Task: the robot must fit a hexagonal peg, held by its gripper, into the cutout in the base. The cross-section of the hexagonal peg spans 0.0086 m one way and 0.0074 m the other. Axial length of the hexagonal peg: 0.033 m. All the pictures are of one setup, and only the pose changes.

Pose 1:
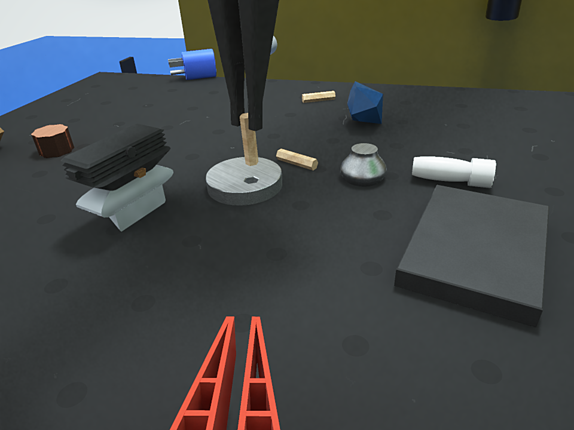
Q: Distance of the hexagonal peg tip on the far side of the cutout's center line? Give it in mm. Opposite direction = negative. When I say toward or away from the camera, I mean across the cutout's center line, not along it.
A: 1.6
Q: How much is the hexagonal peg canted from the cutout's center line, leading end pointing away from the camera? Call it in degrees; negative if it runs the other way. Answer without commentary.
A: 3
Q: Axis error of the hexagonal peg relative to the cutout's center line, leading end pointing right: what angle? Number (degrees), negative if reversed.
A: 1
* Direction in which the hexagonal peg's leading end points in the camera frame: [0.05, 0.80, 0.60]

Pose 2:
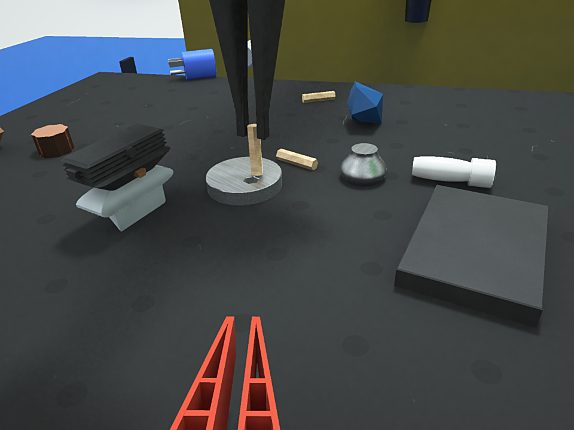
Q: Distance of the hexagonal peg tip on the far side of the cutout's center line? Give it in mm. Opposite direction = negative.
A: 5.3
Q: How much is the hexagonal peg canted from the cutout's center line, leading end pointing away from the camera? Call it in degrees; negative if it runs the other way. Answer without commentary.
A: -8
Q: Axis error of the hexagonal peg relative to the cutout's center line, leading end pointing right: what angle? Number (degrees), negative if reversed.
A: -1
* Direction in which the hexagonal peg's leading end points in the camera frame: [0.05, 0.91, 0.42]

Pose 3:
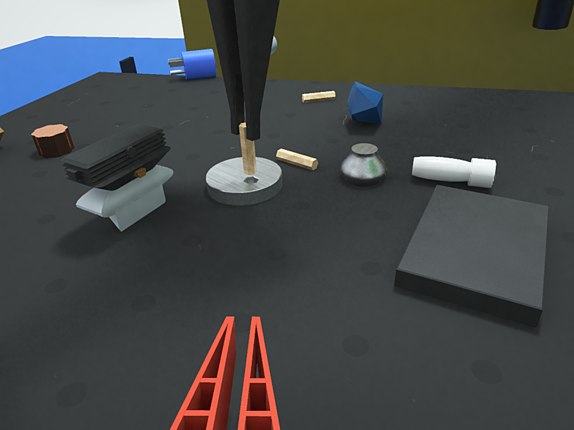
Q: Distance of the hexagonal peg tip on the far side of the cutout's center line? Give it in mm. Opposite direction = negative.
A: 0.0
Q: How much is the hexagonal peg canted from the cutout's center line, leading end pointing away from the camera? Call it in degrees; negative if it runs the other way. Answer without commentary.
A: 0
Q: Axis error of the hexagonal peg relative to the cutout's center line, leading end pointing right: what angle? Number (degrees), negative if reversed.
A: 0
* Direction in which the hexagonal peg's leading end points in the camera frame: [0.04, 0.83, 0.55]

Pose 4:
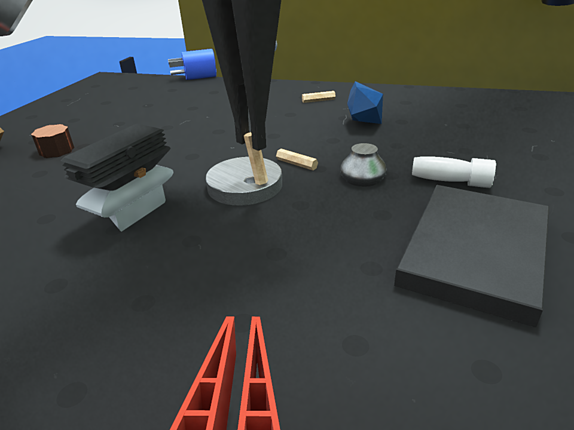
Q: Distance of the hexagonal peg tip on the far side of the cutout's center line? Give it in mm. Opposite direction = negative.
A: -5.9
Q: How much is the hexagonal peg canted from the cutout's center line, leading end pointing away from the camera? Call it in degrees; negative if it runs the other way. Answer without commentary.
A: -6
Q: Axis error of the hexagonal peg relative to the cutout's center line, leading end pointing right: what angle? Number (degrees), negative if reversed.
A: 8
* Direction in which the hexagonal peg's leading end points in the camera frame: [0.19, 0.87, 0.46]

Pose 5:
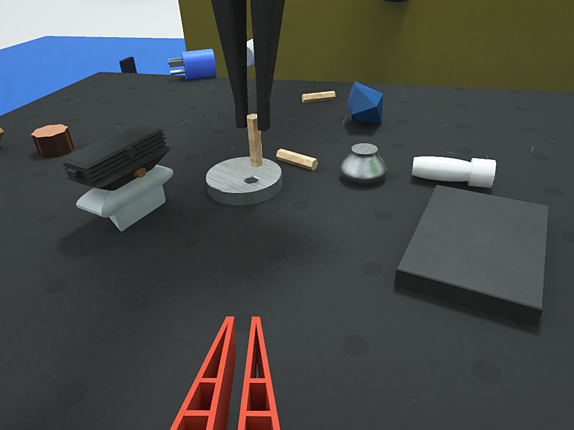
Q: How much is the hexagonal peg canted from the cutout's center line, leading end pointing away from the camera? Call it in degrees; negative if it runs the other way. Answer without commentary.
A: 3
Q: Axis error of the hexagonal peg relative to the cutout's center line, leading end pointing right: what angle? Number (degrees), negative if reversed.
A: 0
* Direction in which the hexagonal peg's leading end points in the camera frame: [0.03, 0.81, 0.59]

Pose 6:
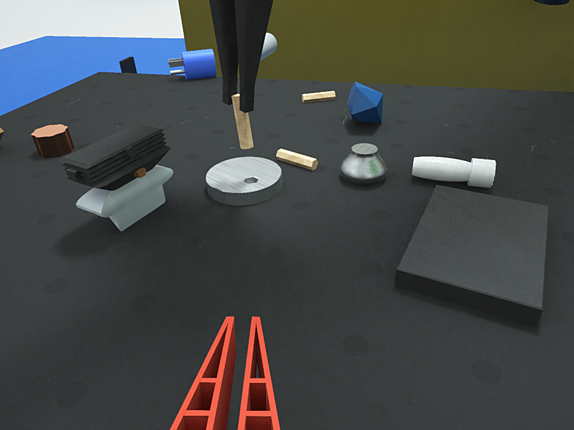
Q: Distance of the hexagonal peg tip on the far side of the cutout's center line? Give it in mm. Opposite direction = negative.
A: 1.4
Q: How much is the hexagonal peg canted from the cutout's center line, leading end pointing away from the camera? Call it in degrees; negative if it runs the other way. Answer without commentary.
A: -8
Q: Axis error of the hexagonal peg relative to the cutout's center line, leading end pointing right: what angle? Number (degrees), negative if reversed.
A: 4
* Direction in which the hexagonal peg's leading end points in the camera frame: [0.13, 0.90, 0.43]

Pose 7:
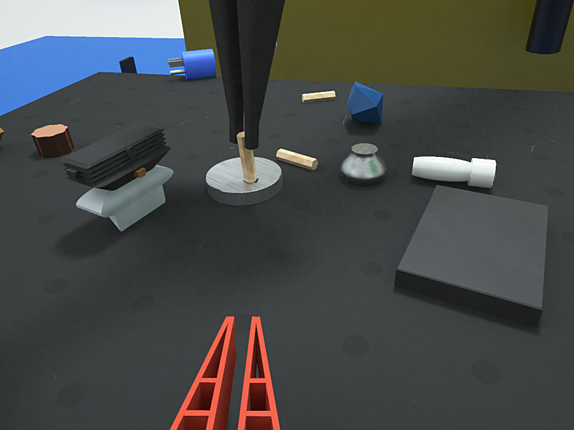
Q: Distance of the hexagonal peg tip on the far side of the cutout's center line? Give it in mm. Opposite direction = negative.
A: -0.2
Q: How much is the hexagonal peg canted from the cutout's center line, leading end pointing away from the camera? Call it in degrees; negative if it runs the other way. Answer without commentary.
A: 2
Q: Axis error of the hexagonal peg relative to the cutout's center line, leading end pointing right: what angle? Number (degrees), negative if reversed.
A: 3
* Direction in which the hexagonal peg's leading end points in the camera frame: [0.09, 0.81, 0.59]

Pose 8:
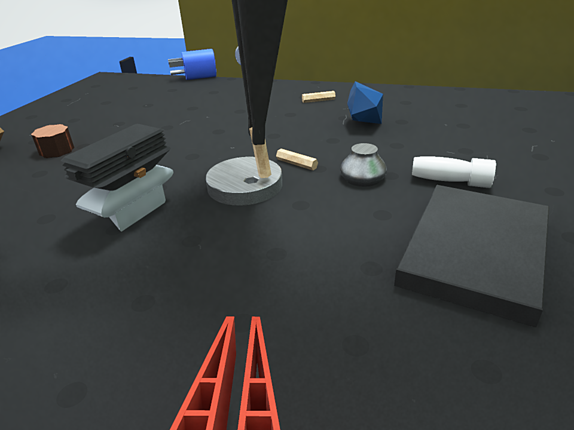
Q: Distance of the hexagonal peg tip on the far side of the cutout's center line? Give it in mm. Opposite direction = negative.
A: -0.9
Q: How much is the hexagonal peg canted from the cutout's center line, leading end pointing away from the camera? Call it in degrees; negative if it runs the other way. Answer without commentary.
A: -3
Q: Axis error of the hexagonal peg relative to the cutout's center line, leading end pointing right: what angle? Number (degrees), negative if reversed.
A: 6
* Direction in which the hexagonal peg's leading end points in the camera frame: [0.15, 0.85, 0.50]
